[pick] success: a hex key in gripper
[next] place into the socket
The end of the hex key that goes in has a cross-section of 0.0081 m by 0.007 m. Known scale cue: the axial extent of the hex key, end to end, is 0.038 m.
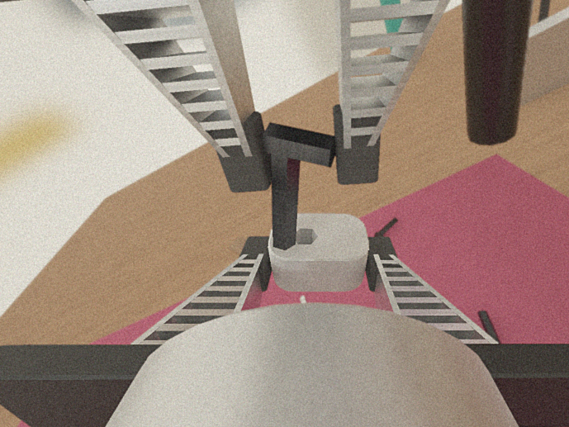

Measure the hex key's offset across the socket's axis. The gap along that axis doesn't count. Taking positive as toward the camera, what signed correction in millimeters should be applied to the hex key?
-2.0 mm
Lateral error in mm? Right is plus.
-7.1 mm
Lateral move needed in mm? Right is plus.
7.1 mm
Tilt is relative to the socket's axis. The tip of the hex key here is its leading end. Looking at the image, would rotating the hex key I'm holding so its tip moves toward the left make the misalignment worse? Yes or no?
Yes
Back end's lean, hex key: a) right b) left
a
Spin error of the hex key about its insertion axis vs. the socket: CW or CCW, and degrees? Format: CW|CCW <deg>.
CW 16.5
